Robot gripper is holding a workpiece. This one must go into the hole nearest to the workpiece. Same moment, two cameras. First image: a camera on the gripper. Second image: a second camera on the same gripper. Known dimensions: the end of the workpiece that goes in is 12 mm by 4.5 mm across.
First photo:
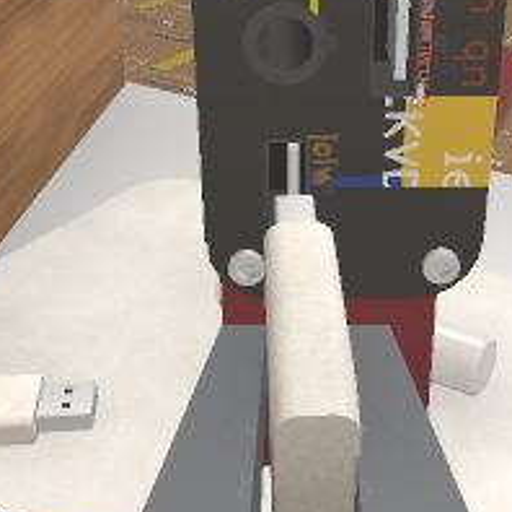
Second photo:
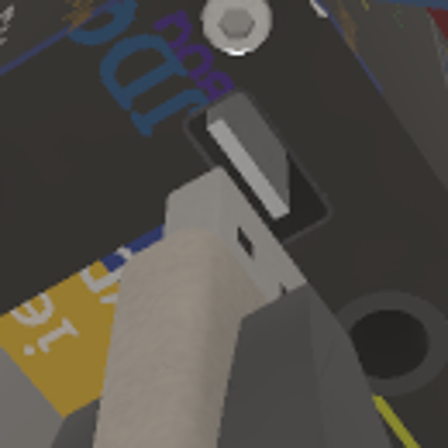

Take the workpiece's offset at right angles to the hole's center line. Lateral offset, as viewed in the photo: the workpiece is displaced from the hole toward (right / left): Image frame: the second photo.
Left

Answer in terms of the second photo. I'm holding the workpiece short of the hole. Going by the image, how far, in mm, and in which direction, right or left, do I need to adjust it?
1.4 mm, right

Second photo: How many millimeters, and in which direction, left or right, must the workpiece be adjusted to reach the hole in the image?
1.4 mm, right
